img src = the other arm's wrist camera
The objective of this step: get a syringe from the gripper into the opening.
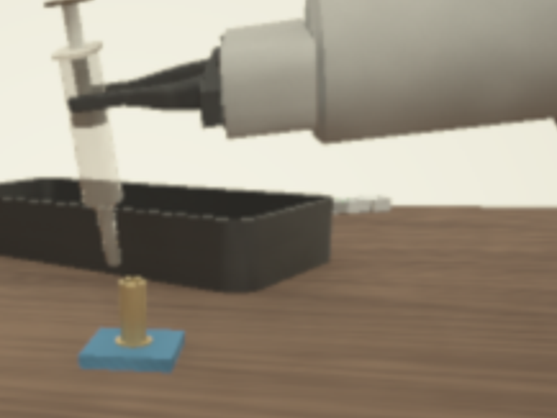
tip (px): (114, 263)

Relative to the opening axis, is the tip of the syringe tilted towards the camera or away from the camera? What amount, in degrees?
9° away

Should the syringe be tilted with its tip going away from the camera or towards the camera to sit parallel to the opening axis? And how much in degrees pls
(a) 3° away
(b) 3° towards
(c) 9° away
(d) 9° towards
d
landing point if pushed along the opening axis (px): (114, 279)
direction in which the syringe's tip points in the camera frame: [0.15, 0.88, 0.46]

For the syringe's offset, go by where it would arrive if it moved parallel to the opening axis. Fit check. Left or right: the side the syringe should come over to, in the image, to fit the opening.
Right
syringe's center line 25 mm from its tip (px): (102, 198)

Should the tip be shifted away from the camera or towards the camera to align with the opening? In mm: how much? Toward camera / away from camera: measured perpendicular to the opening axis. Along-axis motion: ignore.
Can't tell exactly from this view: probably between 13.0 mm towards and 4.0 mm away. I'd look again from closer, or from another side.

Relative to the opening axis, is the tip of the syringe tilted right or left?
right

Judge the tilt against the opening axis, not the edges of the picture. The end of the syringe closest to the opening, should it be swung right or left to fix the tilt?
It should be swung left.
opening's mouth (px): (132, 281)
